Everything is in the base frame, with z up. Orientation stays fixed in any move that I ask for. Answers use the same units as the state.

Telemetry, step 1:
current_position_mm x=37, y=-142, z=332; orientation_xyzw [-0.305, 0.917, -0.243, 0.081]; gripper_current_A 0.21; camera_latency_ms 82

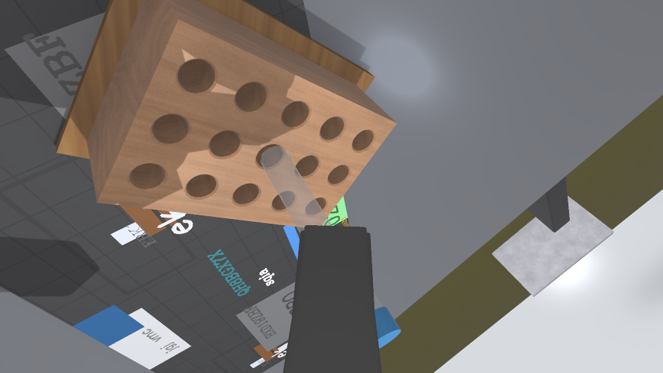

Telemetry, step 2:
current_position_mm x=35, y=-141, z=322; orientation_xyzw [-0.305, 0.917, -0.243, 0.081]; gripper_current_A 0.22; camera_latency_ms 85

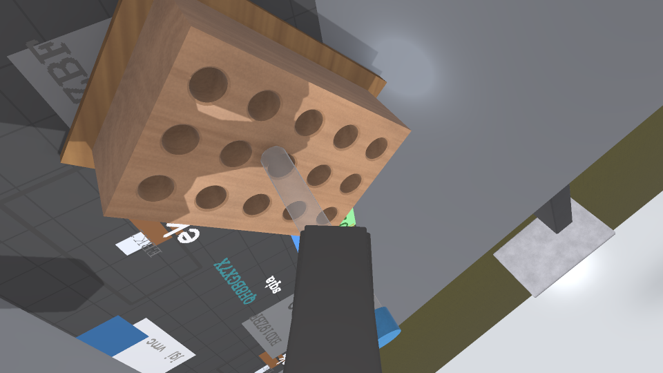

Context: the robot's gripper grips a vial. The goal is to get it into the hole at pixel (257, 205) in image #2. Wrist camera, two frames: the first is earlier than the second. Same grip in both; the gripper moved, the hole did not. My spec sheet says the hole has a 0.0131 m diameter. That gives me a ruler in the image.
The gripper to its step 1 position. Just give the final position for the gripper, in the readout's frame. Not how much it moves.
x=37, y=-142, z=332

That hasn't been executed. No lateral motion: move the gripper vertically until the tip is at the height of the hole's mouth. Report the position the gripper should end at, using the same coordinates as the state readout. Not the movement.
x=35, y=-141, z=321
